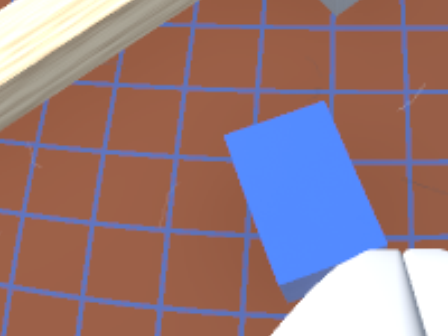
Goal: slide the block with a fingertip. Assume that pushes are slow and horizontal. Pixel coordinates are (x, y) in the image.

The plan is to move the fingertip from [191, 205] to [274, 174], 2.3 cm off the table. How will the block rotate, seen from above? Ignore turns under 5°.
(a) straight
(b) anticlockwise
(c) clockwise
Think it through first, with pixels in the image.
In the image, it goes mostly right.
The center of mass is at [305, 207]. Projected to the push's height, it's at [304, 203].
The push's line passes above the center of mass.
Pushing right, above the center of mass, turns it clockwise.
Answer: c
